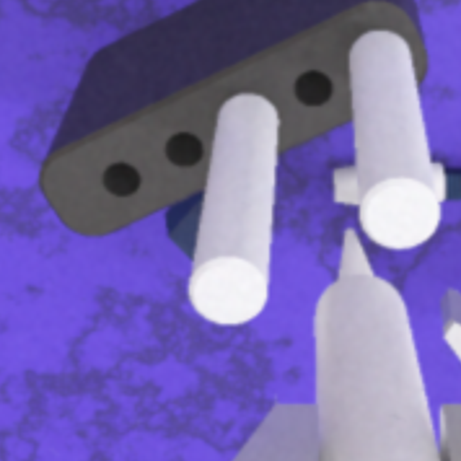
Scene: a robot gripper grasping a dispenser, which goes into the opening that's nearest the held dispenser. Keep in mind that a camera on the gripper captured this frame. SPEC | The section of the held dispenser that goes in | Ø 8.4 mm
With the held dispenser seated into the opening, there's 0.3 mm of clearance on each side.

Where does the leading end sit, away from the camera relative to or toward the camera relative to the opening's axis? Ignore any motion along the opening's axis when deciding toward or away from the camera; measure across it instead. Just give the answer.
Away
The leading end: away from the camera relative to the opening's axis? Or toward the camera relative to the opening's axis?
Away
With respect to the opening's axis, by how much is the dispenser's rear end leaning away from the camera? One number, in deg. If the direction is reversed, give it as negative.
-15
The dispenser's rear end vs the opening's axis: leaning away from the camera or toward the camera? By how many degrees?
Toward, 15 degrees
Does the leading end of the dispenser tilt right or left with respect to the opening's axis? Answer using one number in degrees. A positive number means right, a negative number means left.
-1
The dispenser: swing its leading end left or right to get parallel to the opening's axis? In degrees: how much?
Right, 1 degree
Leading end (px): [350, 232]
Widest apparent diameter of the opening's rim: 40 px
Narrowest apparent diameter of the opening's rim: 36 px
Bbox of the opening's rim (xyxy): [293, 70, 333, 106]
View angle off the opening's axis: 24 degrees
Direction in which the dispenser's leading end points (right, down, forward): [-0.01, -0.08, 1.00]
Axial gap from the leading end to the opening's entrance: 55.0 mm
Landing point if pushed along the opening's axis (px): [343, 108]
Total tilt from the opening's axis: 15 degrees
